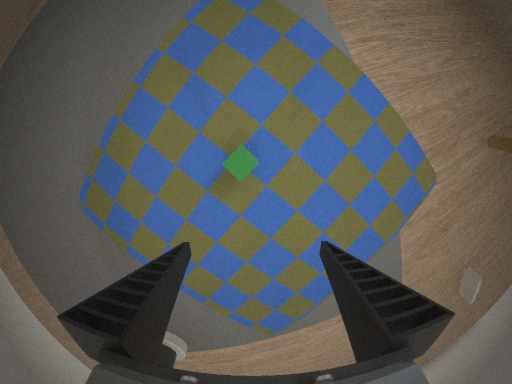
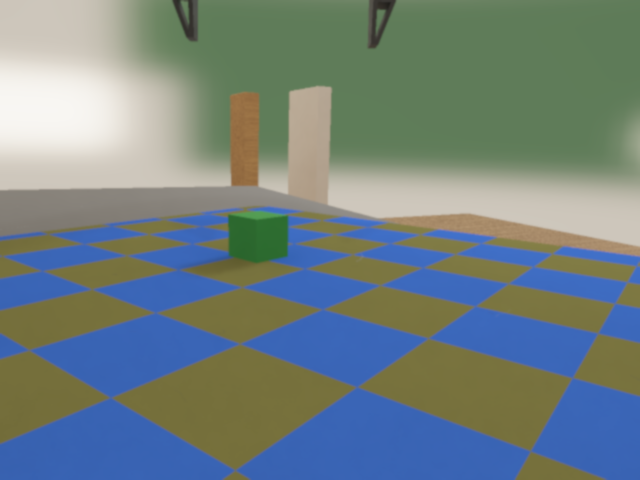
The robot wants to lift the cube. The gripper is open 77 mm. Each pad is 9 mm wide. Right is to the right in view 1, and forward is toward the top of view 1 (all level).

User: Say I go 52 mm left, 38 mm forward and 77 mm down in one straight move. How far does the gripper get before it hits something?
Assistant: All the way
